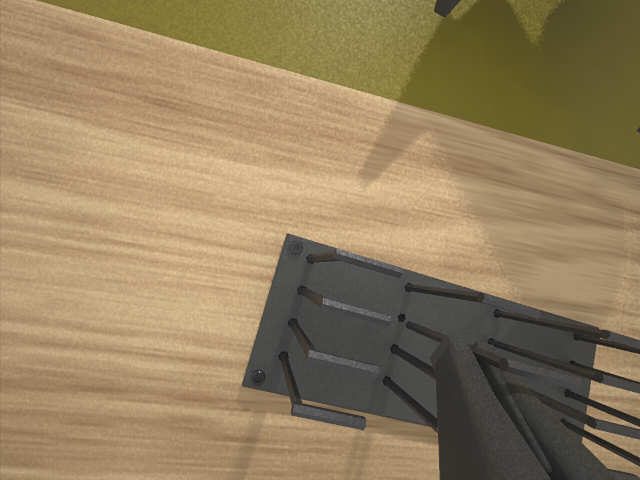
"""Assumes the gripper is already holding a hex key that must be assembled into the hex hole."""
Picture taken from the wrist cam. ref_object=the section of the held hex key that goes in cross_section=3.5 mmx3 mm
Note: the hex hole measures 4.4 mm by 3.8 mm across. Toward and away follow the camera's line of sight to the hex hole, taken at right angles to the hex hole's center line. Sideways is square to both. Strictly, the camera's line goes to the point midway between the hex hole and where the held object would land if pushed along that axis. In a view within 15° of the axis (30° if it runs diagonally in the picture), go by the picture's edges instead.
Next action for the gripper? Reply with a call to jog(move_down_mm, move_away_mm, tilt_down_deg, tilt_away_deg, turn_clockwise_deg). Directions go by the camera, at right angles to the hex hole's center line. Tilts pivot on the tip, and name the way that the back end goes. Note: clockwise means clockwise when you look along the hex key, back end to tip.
jog(-1.8, 4.1, 0, 1, 0)
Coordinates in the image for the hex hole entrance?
(402, 317)
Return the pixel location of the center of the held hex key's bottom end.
(408, 324)
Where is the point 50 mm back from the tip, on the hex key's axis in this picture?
(492, 358)
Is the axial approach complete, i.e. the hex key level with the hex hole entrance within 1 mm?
No
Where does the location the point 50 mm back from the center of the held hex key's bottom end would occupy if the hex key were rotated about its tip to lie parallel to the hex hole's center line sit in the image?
(496, 359)
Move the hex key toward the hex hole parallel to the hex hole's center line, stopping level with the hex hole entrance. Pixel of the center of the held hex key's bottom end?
(393, 318)
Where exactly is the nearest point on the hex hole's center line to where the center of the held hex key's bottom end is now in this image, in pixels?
(418, 323)
